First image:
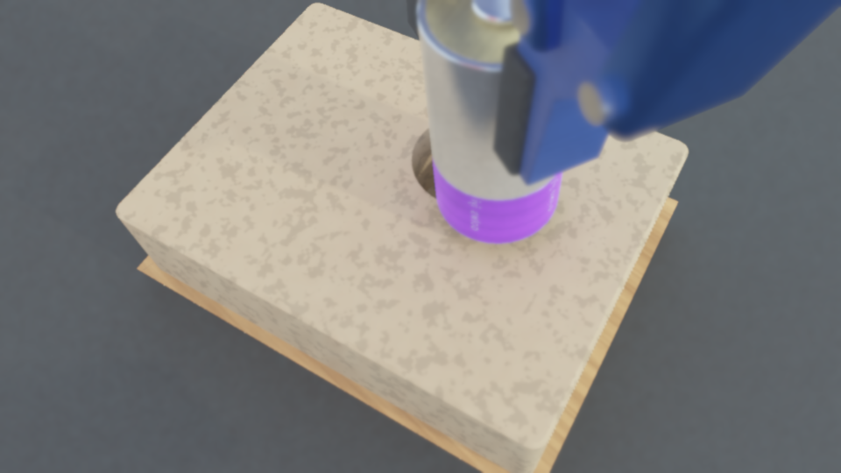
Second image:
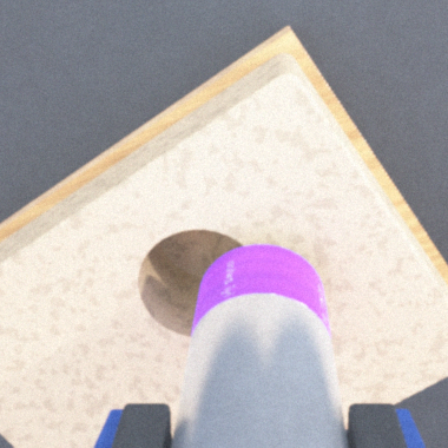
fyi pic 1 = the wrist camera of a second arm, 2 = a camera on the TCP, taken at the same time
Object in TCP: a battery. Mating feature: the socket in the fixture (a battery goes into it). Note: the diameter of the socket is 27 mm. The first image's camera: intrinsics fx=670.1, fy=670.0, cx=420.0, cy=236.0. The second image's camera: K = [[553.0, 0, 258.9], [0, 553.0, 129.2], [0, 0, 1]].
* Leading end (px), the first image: (496, 192)
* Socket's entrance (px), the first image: (470, 158)
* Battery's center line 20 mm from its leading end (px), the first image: (498, 132)
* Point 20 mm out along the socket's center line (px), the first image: (471, 98)
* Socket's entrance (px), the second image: (200, 285)
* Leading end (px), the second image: (261, 297)
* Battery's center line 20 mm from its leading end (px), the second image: (260, 368)
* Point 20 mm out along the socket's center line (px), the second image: (188, 348)
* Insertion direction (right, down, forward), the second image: [0.00, -0.30, 0.95]
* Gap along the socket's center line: 3.9 mm
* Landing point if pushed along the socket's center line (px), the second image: (261, 287)
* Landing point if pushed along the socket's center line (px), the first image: (495, 202)
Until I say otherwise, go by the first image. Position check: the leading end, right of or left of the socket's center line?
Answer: Right
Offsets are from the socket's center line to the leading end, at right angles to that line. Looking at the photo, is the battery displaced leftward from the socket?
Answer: No
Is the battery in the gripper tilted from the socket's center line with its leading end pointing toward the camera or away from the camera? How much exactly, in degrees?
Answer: 1° away
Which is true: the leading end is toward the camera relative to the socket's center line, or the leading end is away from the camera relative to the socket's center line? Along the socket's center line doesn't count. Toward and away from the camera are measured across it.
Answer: Toward
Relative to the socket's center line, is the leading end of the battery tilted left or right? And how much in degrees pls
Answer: 2° right
